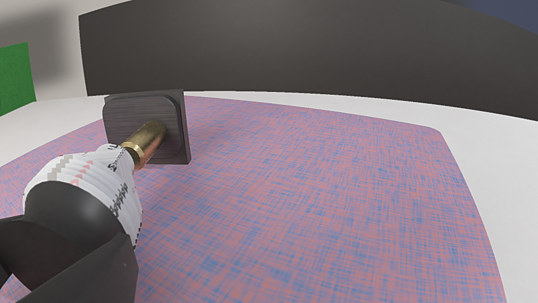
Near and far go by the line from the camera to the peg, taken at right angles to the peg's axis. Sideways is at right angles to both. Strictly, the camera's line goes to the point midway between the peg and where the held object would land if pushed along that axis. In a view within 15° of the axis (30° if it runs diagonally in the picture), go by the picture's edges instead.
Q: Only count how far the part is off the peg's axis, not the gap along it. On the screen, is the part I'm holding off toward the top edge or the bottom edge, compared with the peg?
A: top
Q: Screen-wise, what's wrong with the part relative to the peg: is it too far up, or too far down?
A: It's too far up on the screen.
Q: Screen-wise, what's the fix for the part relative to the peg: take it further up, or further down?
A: Take it further down on the screen.
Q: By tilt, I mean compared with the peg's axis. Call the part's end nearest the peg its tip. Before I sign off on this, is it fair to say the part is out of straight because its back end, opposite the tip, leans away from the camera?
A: No
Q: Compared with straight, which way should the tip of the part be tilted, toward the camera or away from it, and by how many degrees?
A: Toward the camera, 9°
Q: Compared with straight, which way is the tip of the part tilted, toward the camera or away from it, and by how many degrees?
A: Away from the camera, 9°
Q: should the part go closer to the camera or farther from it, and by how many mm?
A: closer to the camera, 2.4 mm
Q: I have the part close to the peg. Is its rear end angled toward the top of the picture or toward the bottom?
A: Bottom
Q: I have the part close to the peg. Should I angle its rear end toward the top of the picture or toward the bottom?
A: Top
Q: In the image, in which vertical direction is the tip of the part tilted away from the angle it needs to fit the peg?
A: Up
